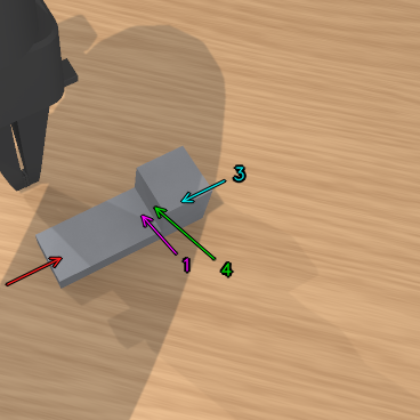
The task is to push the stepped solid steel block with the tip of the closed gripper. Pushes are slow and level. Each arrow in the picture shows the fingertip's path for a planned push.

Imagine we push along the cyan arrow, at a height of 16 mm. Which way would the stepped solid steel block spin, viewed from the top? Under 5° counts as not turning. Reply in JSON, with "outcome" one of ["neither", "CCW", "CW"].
{"outcome": "neither"}
